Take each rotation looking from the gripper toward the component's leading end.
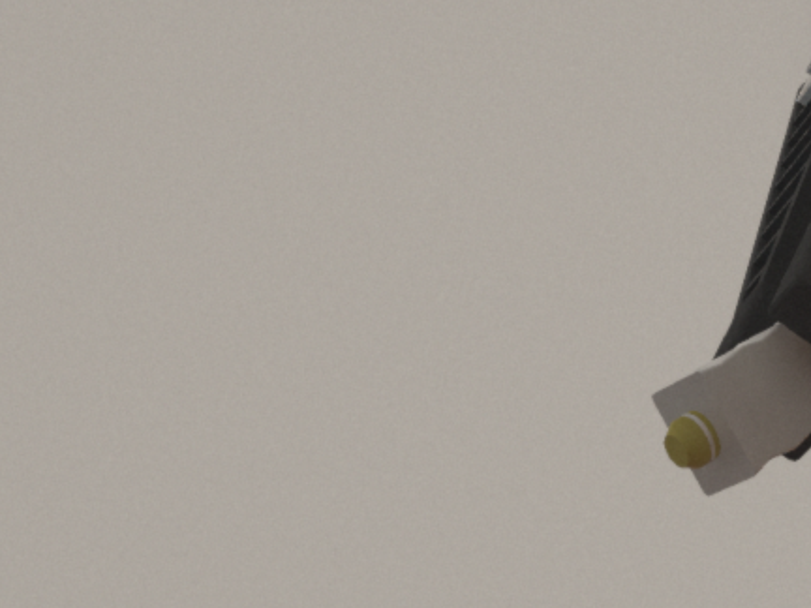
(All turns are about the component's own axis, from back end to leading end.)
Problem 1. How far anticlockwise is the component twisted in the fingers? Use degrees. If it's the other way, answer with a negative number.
+16
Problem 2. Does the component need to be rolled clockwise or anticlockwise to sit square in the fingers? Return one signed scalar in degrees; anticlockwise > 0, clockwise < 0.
-16
